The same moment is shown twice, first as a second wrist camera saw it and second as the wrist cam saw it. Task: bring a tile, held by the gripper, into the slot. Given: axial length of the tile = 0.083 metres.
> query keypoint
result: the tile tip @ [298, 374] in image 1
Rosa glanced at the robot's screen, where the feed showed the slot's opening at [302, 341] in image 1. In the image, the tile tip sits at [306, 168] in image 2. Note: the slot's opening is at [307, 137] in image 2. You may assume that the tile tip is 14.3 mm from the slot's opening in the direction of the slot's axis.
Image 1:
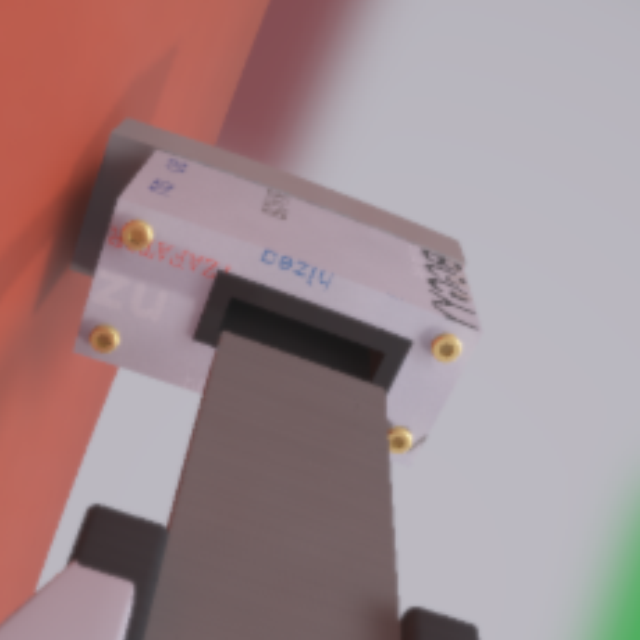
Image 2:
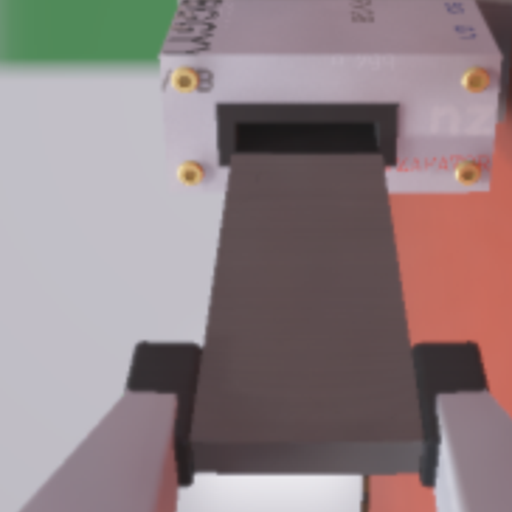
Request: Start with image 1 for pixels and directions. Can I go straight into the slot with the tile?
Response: Yes. It's lined up and straight, so slide it straight in.
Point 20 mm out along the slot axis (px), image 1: [297, 389]
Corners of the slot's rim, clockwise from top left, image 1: [231, 296], [386, 353], [370, 384], [218, 330]
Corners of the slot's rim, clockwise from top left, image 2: [234, 121], [379, 121], [378, 152], [235, 152]
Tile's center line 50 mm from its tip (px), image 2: [306, 315]
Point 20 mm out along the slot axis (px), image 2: [306, 182]
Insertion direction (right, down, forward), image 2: [0.00, -0.40, 0.92]
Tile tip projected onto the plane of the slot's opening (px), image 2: [307, 137]
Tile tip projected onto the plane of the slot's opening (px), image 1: [302, 341]
